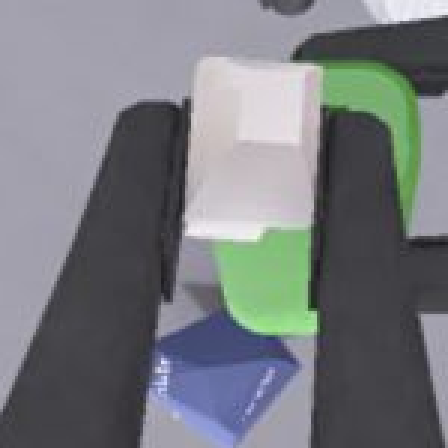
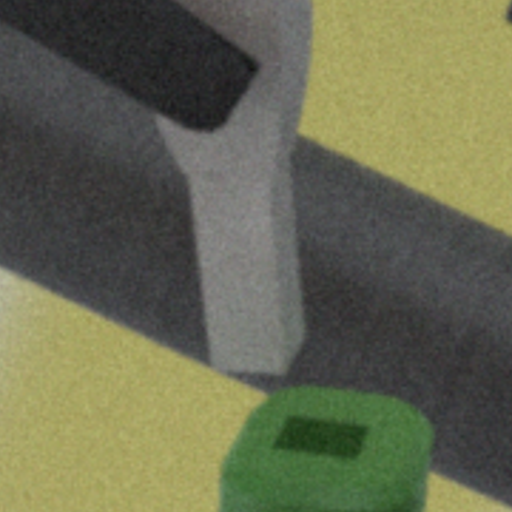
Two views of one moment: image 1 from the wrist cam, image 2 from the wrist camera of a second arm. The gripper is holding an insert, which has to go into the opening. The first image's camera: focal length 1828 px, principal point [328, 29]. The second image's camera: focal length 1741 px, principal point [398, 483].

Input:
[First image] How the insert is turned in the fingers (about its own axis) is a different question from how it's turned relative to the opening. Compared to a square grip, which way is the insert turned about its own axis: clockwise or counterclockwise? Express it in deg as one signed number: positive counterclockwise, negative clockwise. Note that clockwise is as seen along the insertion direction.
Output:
0
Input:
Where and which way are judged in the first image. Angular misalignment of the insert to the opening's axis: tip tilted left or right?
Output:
Left
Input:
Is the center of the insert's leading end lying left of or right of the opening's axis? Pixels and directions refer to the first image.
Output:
Left
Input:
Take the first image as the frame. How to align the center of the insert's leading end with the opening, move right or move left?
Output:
Right
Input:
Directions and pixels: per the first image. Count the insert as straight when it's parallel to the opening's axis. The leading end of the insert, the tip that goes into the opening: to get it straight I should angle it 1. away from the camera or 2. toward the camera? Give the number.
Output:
2
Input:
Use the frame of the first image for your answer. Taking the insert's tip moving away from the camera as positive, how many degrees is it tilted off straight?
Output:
7°
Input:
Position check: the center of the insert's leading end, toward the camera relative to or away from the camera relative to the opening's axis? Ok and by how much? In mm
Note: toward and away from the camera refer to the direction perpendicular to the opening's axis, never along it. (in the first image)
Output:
Toward, 7.2 mm
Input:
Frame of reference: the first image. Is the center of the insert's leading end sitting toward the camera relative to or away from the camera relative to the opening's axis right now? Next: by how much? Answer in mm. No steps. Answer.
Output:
Toward, 7.2 mm
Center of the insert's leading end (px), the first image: [224, 204]
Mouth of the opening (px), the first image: [314, 140]
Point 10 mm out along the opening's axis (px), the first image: [313, 110]
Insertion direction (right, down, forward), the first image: [0.00, 0.36, 0.93]
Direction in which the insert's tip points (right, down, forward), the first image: [-0.13, 0.25, 0.96]
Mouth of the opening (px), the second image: [322, 436]
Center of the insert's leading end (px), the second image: [259, 355]
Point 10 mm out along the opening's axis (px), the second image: [329, 335]
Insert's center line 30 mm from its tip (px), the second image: [227, 52]
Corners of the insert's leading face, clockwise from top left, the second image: [233, 336], [305, 339], [286, 374], [212, 370]
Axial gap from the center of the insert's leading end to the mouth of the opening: 3.3 mm
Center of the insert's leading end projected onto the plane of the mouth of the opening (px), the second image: [257, 386]
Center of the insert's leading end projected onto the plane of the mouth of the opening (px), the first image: [225, 213]
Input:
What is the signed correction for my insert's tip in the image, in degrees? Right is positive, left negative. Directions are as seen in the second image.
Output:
-8°
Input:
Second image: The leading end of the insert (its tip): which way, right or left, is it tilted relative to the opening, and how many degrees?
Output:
Right, 8°
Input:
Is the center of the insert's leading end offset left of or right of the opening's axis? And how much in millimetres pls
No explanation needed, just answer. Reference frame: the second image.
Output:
Left, 6.4 mm
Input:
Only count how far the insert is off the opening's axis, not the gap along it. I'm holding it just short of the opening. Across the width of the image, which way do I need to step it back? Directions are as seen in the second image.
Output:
To the right.
